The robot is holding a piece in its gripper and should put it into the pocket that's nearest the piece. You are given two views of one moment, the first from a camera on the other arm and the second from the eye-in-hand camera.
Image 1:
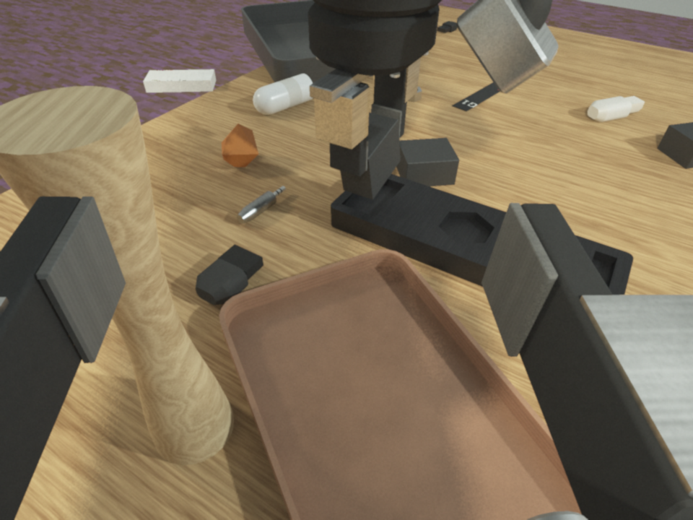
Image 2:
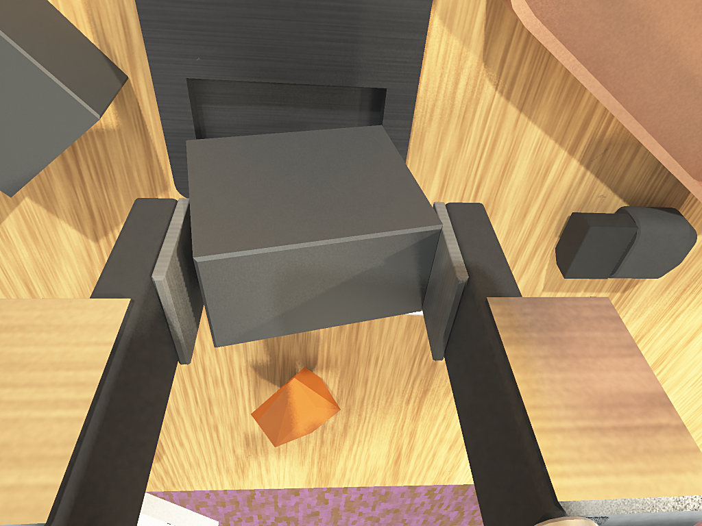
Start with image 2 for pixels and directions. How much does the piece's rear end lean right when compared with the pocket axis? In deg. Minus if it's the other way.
12

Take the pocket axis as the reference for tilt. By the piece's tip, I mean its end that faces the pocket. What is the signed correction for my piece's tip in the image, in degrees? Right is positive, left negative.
12°

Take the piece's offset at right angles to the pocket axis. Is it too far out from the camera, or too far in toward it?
Too far out from the camera, 1.5 mm.

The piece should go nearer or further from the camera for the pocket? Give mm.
Nearer, 1.5 mm.

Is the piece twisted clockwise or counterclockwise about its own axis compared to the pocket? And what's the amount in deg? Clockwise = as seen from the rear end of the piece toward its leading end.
Counterclockwise, 1°

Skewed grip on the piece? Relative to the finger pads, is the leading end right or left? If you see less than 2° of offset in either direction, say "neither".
Left

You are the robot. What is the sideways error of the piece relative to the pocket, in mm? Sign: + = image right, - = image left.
+0.7 mm
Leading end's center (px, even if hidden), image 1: (372, 175)
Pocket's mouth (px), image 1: (373, 194)
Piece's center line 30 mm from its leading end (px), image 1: (368, 137)
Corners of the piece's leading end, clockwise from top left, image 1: (372, 153), (399, 161), (372, 199), (344, 190)
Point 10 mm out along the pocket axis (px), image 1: (374, 181)
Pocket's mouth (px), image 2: (289, 137)
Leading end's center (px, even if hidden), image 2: (289, 176)
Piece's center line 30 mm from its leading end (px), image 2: (321, 278)
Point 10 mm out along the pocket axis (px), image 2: (287, 160)
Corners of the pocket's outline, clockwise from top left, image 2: (186, 78), (386, 88), (375, 186), (203, 180)
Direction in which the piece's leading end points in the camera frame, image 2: [-0.27, -0.69, 0.67]
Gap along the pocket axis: 13.8 mm
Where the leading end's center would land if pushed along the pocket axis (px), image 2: (292, 143)
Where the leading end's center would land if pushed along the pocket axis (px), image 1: (371, 193)

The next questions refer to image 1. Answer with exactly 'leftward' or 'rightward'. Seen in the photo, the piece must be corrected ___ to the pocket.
rightward

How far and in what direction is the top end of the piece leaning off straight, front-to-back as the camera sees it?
10° toward the camera

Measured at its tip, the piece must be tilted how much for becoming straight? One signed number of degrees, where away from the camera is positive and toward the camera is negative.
-10°
